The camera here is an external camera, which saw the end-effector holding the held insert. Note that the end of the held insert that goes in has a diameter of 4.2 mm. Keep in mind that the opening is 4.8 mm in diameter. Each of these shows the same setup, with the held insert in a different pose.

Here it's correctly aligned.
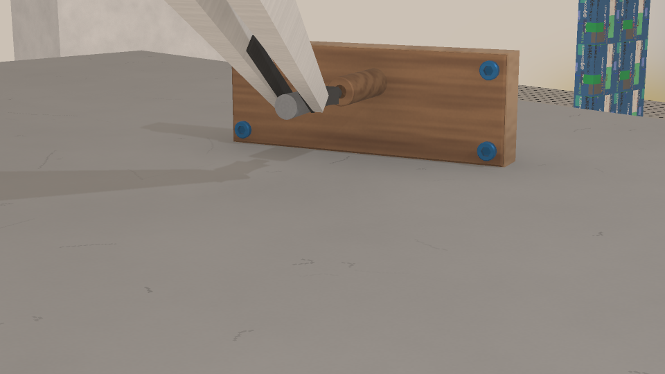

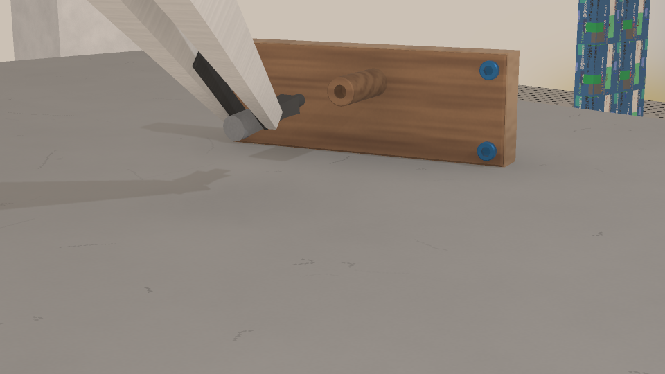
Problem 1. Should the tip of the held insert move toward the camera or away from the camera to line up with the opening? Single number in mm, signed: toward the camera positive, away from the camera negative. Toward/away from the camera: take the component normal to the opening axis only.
+3.5
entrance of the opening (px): (339, 91)
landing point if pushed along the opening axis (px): (330, 91)
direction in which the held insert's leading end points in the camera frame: [0.54, -0.31, 0.78]
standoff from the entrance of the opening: 21.9 mm

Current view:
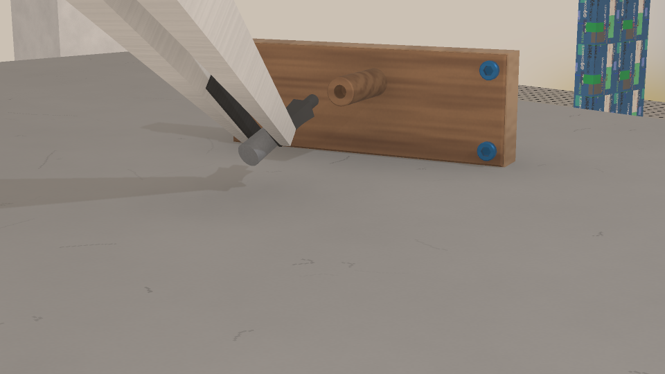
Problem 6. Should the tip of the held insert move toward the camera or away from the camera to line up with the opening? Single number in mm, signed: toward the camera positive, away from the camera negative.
+3.0
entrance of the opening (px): (339, 91)
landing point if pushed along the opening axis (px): (332, 93)
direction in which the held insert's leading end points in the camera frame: [0.57, -0.54, 0.62]
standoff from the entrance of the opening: 13.6 mm

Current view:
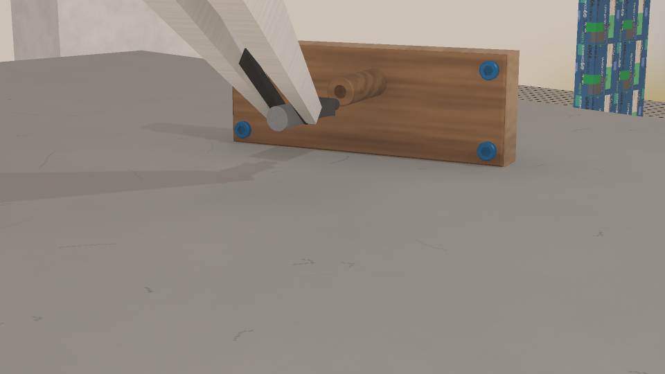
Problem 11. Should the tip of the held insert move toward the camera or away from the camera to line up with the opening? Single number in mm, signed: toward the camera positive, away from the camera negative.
+1.7
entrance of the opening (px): (339, 91)
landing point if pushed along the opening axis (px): (338, 103)
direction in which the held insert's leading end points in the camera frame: [0.52, -0.20, 0.83]
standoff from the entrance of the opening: 2.6 mm

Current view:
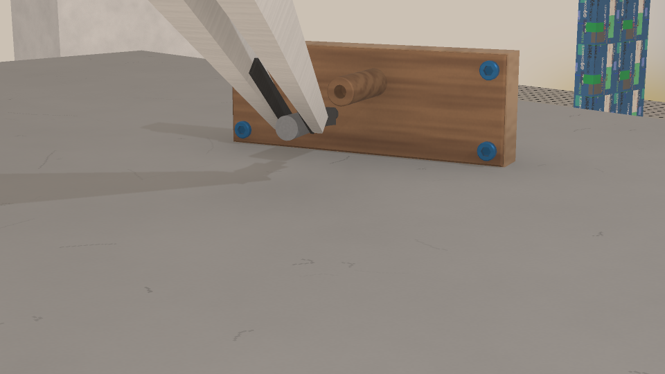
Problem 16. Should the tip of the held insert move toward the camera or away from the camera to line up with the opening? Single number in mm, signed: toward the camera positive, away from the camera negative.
+4.6
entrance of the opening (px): (339, 91)
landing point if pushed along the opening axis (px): (334, 113)
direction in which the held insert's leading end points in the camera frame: [0.42, -0.20, 0.89]
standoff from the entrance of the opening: 0.2 mm

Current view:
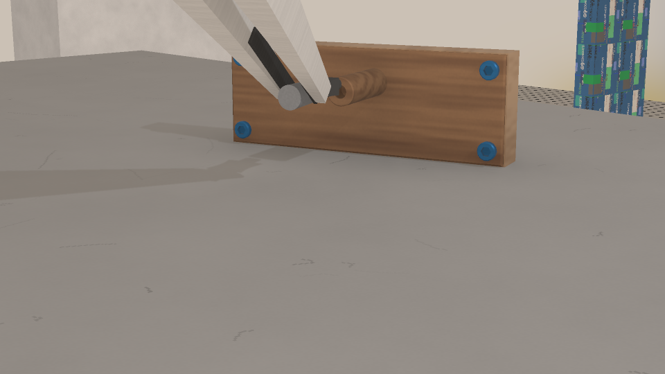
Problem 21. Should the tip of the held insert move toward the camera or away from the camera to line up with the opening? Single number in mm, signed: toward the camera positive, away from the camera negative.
-0.8
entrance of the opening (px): (339, 91)
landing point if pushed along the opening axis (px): (339, 83)
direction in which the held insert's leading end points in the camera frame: [0.42, -0.21, 0.88]
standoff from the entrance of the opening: 2.3 mm

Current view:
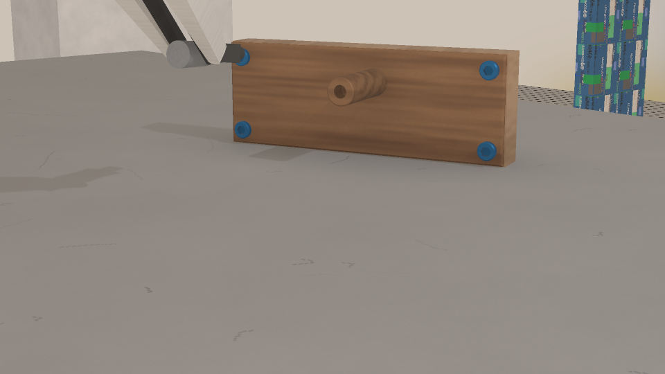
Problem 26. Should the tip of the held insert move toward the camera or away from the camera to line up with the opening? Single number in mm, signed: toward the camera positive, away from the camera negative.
+12.6
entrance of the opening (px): (339, 91)
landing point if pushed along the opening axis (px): (296, 43)
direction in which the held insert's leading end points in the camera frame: [0.42, -0.13, 0.90]
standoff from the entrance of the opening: 37.4 mm

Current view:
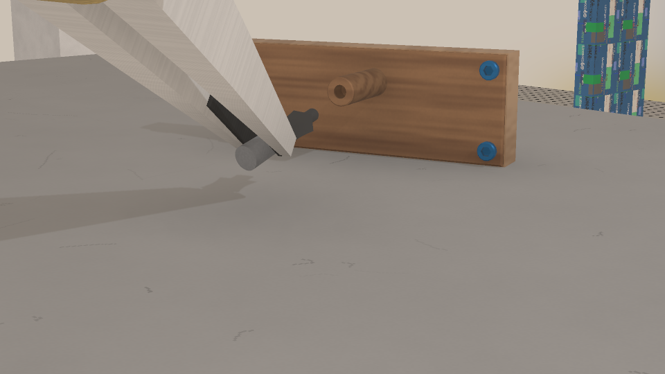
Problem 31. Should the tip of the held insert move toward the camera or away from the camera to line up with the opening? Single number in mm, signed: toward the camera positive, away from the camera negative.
-2.3
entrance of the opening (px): (339, 91)
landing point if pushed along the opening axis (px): (349, 102)
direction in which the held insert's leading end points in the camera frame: [0.56, -0.42, 0.71]
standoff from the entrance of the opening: 26.2 mm
